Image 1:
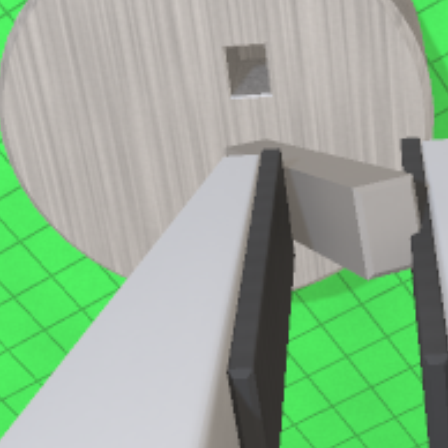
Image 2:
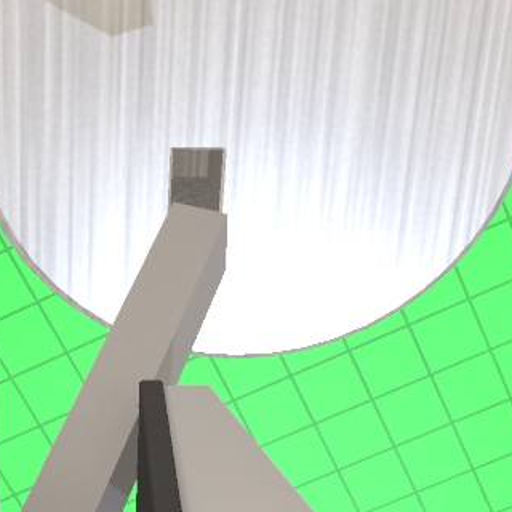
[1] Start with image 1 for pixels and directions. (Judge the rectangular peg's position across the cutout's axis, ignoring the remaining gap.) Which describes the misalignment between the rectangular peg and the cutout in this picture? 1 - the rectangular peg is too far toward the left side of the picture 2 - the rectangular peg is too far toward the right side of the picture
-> 2
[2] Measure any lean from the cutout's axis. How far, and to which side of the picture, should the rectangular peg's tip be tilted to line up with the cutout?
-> 15° to the right
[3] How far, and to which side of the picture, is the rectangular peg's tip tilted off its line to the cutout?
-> 15° to the left
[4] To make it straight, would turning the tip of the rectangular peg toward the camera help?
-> Yes
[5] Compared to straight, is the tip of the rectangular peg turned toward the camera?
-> No
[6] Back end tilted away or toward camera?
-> toward
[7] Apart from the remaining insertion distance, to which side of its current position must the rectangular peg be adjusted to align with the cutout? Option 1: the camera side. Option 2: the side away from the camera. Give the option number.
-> 1
